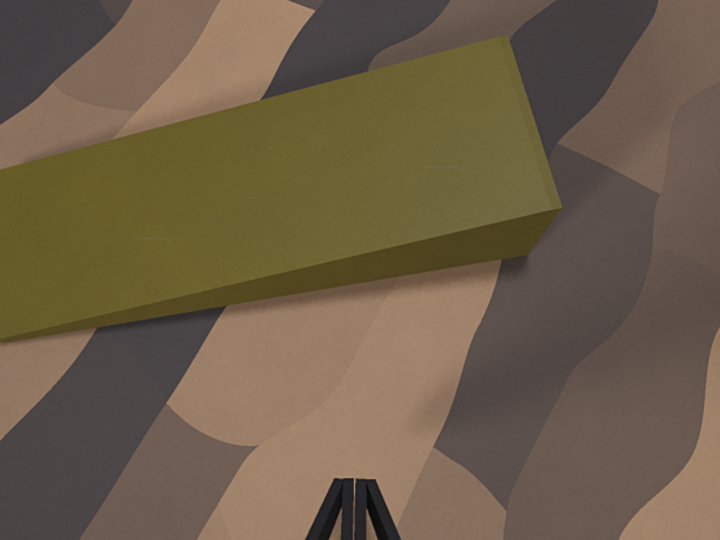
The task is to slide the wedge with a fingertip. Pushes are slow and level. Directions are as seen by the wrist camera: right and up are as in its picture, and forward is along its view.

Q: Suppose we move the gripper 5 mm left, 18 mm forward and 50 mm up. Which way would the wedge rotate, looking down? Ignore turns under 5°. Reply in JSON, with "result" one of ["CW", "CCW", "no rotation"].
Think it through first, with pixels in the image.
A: The push goes from (354, 489) to (331, 216).
In the image, it goes mostly up.
The center of mass is at (324, 187).
The push's line passes through the center of mass.
Pushing up, through the center of mass, slides it with almost no turn.
Answer: {"result": "no rotation"}

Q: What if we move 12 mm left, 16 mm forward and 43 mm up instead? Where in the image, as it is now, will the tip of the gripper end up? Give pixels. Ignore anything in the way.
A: (297, 250)

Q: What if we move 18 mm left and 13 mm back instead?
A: (237, 519)
